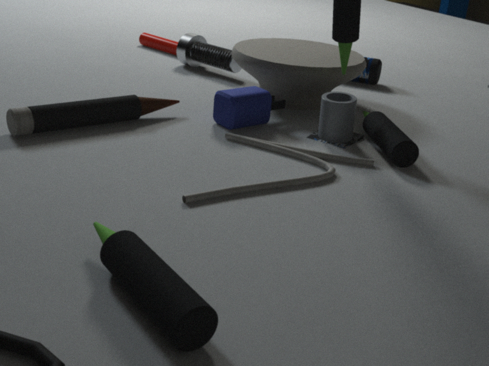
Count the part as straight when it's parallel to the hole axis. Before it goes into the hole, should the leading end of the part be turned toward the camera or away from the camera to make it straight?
toward
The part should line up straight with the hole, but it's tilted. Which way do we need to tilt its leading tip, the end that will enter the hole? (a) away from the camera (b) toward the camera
b
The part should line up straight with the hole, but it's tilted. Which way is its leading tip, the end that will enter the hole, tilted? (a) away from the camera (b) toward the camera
a
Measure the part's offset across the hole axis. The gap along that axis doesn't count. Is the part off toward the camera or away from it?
away
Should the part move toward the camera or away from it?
toward
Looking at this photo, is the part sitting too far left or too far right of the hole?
It's sitting too far right.
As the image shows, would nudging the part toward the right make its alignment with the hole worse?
Yes
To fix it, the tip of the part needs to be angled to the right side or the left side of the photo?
It needs to be angled to the left side.
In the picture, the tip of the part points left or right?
right
